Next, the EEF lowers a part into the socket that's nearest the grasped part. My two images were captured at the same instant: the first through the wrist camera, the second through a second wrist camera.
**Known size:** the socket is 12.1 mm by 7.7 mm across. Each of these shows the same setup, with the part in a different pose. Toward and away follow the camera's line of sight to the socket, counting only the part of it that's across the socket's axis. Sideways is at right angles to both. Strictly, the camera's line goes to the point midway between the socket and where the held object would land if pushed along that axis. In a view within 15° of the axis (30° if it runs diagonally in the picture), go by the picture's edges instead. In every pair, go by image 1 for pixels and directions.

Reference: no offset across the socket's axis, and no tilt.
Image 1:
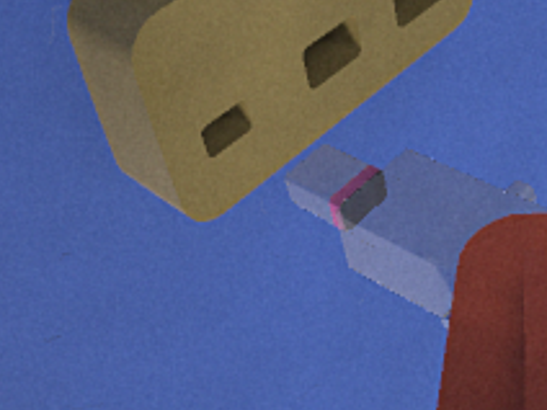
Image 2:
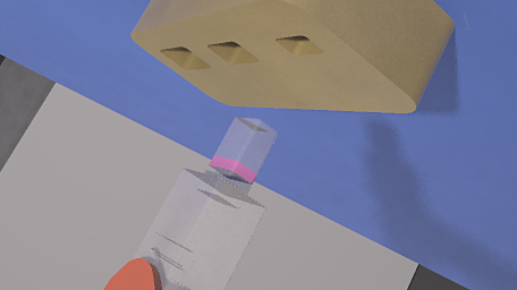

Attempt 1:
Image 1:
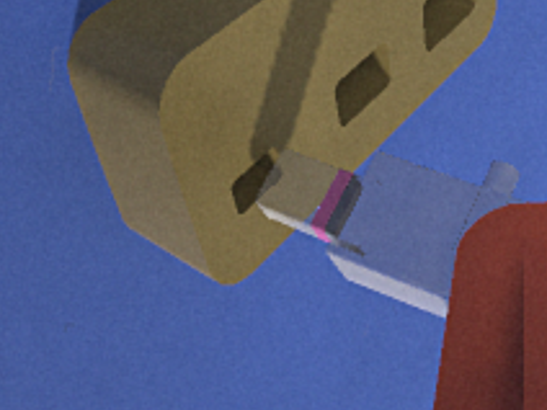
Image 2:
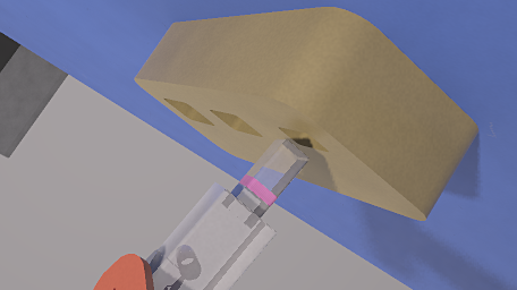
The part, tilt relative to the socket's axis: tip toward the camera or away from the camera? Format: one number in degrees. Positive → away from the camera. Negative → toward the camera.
-7
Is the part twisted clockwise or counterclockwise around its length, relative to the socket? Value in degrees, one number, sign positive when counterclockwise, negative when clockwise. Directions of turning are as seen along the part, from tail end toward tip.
21
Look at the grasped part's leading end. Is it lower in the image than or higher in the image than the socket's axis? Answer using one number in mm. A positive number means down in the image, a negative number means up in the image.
-1.2

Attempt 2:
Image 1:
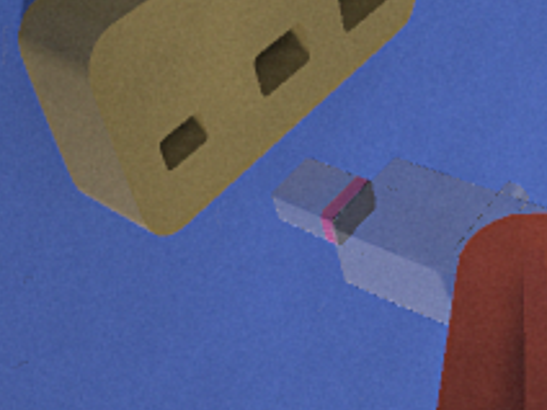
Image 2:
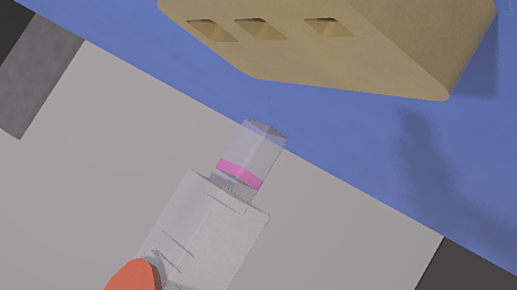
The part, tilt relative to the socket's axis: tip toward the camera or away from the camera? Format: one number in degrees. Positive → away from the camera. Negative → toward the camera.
0
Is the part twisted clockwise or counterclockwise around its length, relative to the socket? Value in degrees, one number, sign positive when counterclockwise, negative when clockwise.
0
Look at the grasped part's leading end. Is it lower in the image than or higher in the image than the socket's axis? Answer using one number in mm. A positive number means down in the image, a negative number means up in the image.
-0.1

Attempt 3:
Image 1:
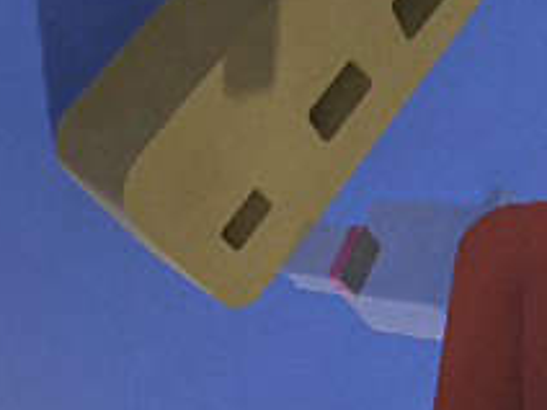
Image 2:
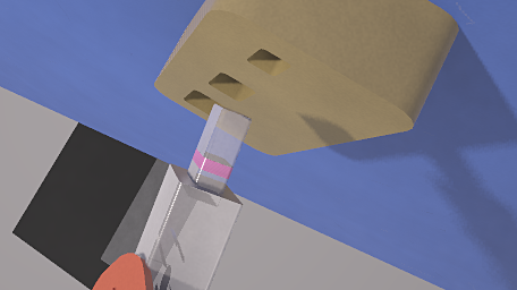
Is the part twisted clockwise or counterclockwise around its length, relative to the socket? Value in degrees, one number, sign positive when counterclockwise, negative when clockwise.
-3
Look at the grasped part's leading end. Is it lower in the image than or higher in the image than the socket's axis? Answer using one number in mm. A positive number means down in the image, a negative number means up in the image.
0.2
